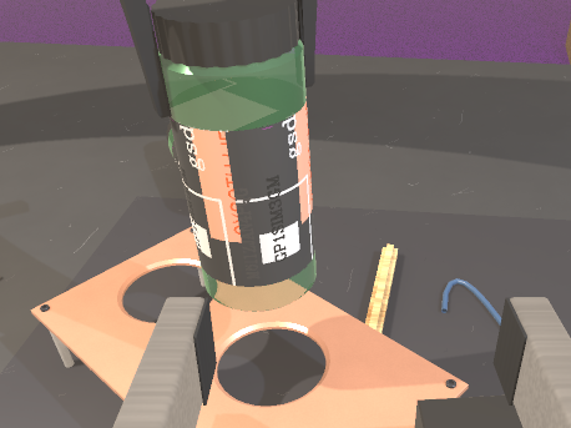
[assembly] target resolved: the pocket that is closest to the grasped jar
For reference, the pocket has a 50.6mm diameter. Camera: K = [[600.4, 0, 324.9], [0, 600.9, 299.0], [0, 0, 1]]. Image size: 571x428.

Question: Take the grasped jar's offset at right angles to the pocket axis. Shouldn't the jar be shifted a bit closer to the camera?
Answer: Yes
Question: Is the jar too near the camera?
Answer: No
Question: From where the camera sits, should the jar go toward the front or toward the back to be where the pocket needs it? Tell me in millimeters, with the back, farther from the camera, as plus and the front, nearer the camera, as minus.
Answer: -2 mm
